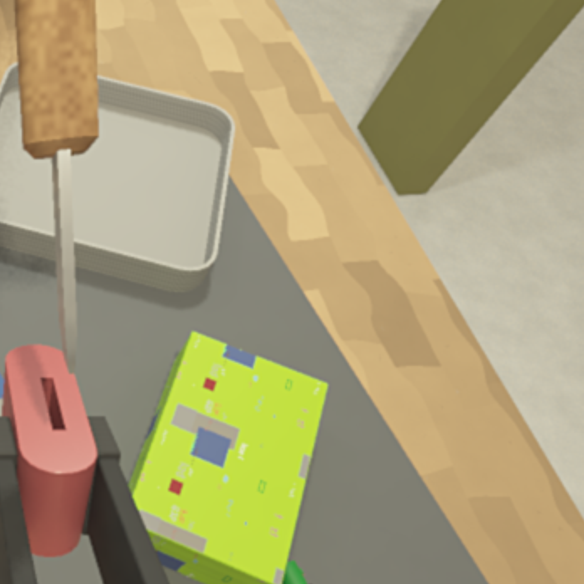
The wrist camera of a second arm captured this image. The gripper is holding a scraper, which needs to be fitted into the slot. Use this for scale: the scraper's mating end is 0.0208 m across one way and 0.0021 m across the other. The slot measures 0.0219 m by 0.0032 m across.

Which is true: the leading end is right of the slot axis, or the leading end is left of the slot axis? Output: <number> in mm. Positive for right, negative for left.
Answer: 2.3
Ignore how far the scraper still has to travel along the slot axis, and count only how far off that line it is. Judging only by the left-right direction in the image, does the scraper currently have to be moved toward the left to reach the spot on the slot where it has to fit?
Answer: Yes
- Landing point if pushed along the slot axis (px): x=56, y=452
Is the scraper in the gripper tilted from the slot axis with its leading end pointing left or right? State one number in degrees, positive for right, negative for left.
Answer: 10
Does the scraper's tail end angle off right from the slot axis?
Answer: No
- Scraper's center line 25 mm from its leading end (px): x=63, y=231
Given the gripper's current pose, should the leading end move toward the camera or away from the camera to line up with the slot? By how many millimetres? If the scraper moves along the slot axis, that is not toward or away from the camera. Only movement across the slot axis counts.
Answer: 18.6 mm away
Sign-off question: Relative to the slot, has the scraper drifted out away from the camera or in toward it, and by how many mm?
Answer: In toward the camera, 18.6 mm
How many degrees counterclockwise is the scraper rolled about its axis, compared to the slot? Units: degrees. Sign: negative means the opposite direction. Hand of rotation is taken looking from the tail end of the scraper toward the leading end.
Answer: -6
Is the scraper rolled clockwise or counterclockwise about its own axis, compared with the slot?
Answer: Clockwise
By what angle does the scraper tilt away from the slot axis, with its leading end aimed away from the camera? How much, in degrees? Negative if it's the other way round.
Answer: -19
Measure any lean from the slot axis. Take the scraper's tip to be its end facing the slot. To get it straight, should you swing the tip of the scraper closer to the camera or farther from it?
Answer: farther
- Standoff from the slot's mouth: 22.2 mm
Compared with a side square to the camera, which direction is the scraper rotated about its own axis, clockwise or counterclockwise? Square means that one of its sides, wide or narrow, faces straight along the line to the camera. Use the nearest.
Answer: Counterclockwise
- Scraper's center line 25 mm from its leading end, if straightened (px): x=86, y=242
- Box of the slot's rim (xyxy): [40, 377, 66, 430]
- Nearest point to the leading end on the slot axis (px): x=63, y=318
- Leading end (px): x=68, y=365
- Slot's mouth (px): x=52, y=402
